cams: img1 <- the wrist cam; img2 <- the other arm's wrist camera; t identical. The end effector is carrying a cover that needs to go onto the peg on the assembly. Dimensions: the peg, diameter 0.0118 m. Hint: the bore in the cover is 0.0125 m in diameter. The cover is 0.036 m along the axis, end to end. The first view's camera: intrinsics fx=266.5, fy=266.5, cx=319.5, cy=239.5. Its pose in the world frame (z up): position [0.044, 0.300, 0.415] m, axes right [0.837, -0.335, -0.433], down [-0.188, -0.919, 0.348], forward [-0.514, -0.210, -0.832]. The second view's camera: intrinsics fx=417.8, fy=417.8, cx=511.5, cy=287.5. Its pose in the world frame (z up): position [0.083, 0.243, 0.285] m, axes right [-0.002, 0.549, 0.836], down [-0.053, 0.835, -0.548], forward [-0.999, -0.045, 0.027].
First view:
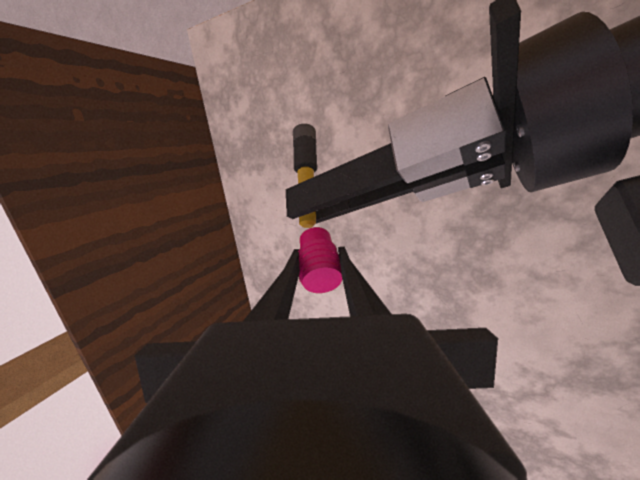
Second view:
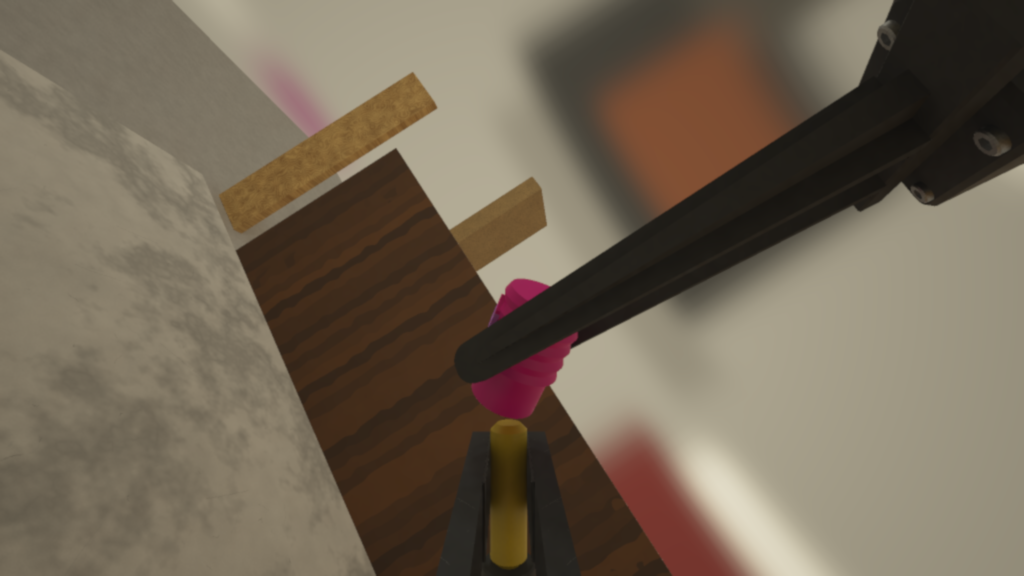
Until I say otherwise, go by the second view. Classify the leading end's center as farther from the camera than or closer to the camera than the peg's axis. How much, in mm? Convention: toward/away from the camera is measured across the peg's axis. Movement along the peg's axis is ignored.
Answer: Closer, 4.4 mm
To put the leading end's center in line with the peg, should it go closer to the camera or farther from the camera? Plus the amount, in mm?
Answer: Farther, 4.4 mm
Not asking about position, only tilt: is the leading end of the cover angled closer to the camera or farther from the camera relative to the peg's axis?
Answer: Farther
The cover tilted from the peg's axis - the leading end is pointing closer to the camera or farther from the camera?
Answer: Farther
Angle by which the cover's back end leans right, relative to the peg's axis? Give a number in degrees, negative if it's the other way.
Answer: 22
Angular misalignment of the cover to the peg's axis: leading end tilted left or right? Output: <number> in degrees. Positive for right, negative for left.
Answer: -22
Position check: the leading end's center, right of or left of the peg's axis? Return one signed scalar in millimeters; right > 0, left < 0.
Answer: -1.9
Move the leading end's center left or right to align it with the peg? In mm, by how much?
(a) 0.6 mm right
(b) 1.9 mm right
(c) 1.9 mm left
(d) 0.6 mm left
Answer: b
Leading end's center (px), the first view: (315, 238)
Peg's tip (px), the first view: (307, 226)
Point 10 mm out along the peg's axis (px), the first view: (308, 240)
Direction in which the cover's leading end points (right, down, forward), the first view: [-0.13, -0.67, 0.73]
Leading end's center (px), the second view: (502, 395)
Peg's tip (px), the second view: (508, 422)
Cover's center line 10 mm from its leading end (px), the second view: (514, 370)
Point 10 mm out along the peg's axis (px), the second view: (508, 391)
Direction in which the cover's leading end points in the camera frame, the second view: [-0.37, 0.87, 0.31]
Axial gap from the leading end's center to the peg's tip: 9.6 mm
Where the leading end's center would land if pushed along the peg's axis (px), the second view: (502, 426)
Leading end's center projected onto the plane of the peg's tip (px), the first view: (314, 225)
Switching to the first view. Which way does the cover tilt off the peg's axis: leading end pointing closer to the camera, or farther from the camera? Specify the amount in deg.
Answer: Farther, 31°
